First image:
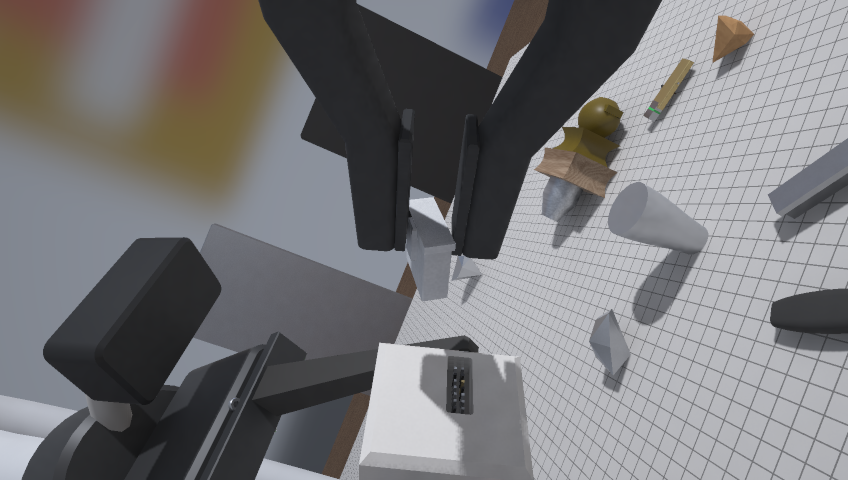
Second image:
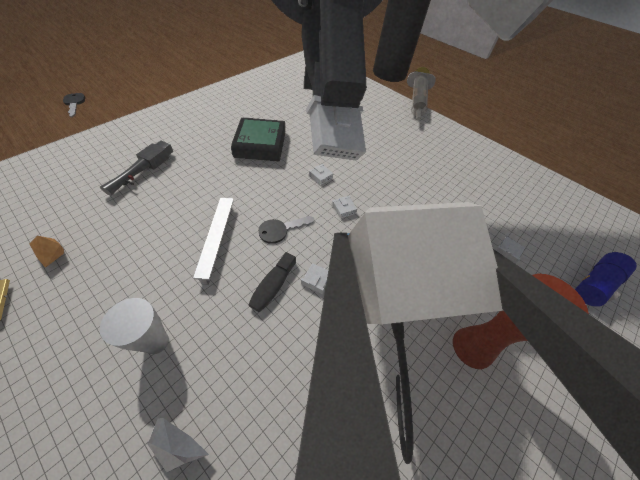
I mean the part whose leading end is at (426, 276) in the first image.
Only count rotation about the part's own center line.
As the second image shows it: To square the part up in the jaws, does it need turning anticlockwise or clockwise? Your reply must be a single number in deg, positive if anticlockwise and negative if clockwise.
17
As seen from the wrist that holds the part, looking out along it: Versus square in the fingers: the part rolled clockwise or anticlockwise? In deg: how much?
17 deg anticlockwise
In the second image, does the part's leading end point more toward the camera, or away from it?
toward
